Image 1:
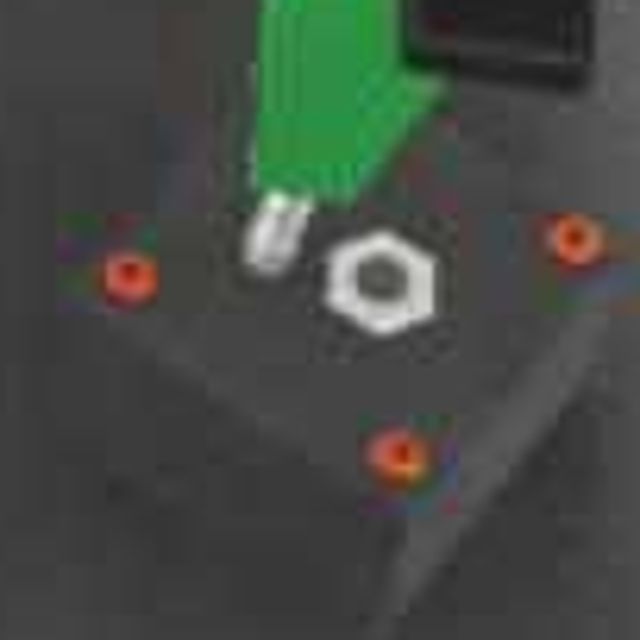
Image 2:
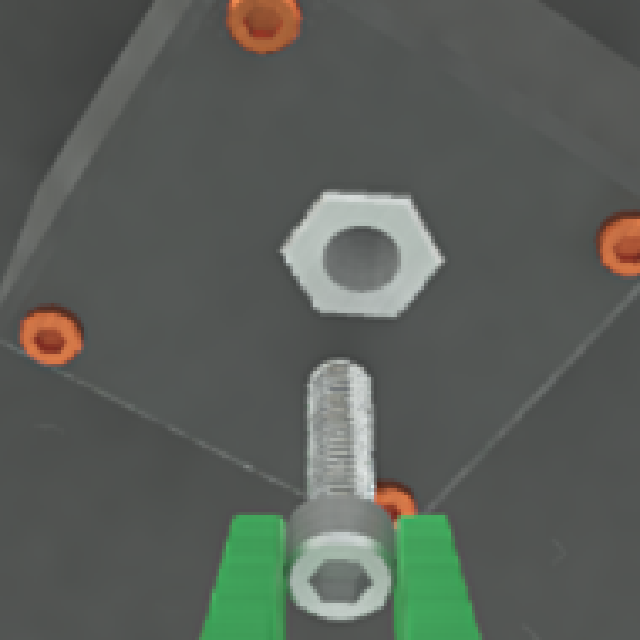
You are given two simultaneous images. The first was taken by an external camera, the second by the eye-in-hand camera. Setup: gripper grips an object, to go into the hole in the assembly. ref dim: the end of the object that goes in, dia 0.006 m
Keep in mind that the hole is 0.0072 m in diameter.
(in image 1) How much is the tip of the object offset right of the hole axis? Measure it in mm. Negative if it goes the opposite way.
-14
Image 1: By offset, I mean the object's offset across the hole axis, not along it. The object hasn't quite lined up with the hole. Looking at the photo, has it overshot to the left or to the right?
It has overshot to the left.
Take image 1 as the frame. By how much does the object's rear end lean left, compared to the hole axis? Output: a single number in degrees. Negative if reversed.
-4
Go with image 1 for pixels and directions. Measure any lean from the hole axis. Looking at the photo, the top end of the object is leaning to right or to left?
right
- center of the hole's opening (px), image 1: [382, 279]
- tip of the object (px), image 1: [266, 253]
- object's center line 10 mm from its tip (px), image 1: [283, 210]
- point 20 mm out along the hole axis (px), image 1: [406, 187]
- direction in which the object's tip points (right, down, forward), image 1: [-0.15, 0.60, 0.78]
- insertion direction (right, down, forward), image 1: [-0.07, 0.63, 0.77]
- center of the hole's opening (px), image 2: [361, 259]
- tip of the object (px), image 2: [339, 384]
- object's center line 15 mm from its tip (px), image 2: [340, 478]
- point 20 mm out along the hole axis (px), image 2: [358, 394]
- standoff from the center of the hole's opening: 0 mm
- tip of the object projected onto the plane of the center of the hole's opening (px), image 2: [339, 382]
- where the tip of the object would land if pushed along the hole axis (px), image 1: [266, 255]
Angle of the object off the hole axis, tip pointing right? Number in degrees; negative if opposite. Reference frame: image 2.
-1
